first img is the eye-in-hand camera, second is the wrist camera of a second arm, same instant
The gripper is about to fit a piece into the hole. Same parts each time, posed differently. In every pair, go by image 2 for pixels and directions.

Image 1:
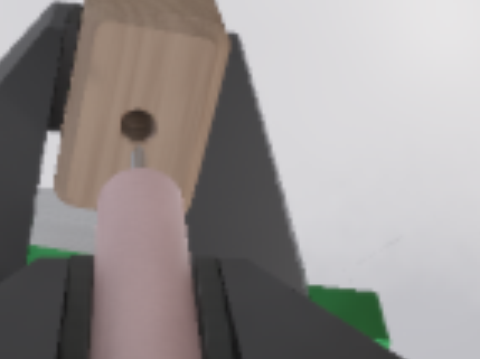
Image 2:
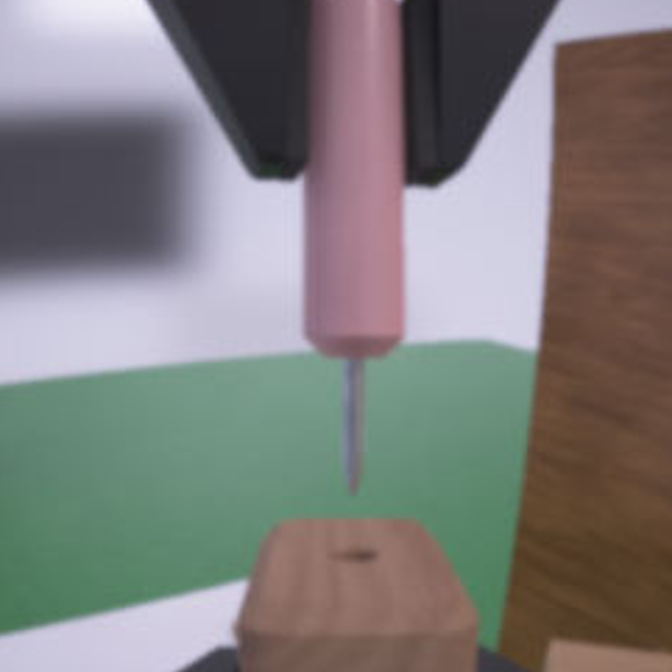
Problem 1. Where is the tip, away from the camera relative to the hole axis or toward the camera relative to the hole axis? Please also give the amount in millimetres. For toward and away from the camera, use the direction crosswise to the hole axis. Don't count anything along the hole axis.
0 mm
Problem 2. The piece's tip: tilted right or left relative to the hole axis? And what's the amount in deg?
0 degrees
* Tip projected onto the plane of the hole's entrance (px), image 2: (352, 553)

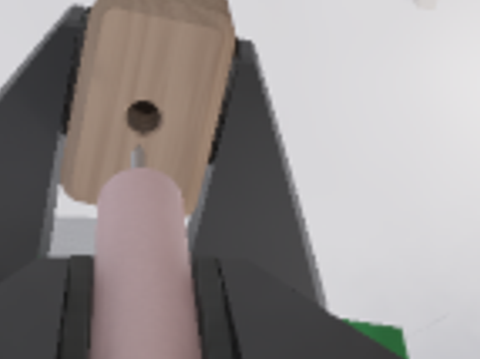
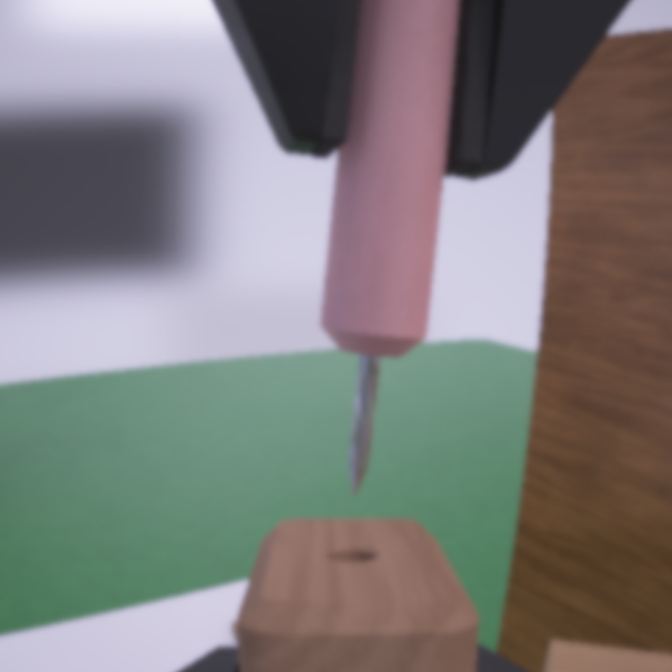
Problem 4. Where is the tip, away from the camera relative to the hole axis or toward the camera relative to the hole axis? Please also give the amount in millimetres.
Toward, 2 mm
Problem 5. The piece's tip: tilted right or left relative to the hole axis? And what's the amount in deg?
Left, 6 degrees
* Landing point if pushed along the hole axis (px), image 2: (354, 558)

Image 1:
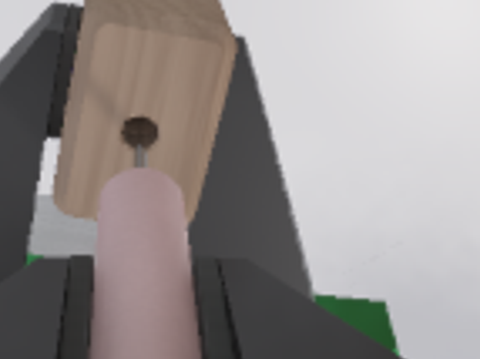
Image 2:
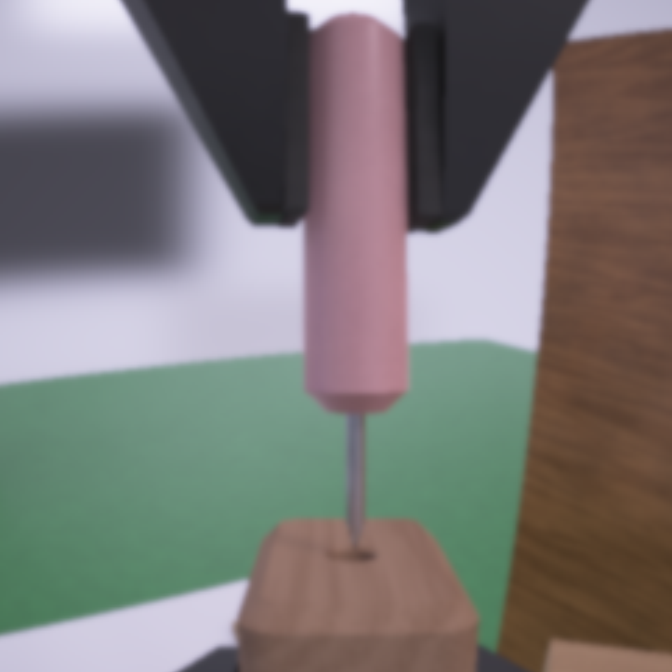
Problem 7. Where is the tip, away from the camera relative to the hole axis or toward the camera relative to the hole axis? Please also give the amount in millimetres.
Toward, 1 mm
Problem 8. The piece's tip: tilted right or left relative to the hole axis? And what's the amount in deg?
0 degrees
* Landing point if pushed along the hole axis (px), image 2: (355, 557)

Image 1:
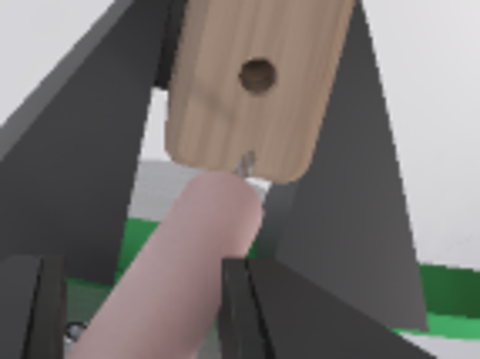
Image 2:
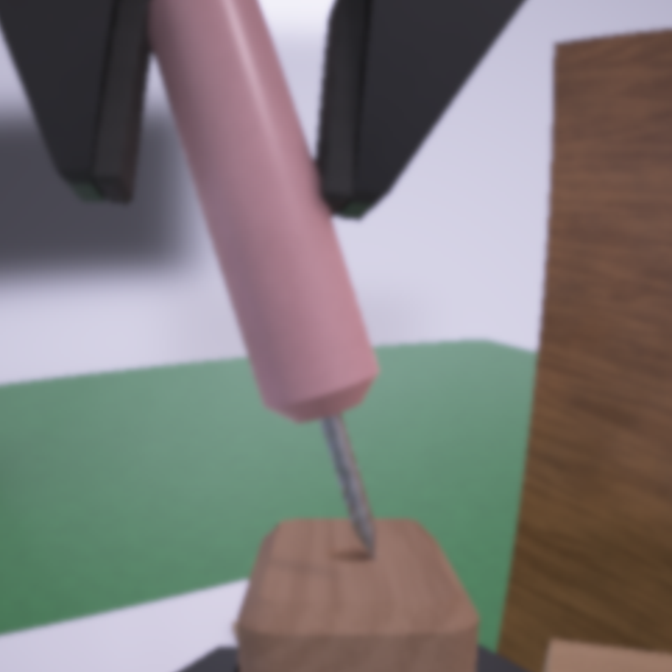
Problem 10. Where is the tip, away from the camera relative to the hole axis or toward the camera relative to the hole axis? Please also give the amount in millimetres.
Toward, 9 mm
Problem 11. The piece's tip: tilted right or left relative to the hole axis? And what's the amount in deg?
Right, 17 degrees
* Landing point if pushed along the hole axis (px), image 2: (374, 583)

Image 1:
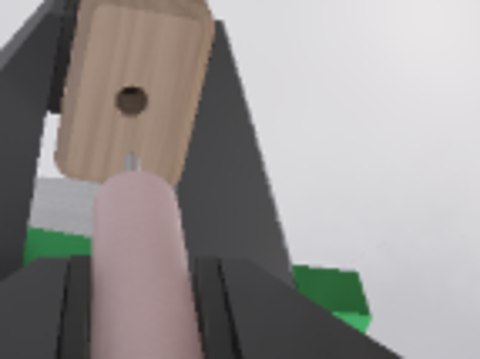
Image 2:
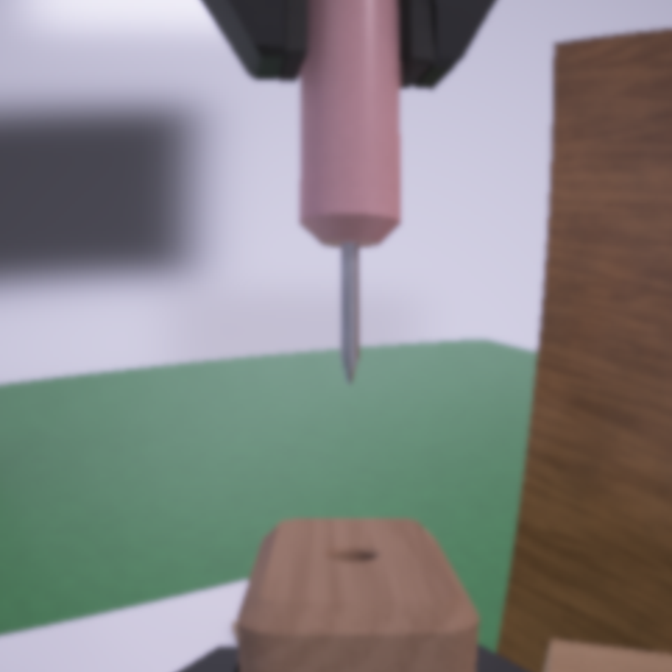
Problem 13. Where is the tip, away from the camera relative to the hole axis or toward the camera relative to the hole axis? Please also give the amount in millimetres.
0 mm
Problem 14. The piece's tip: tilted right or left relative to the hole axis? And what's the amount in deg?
0 degrees
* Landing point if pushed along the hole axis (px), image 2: (348, 554)
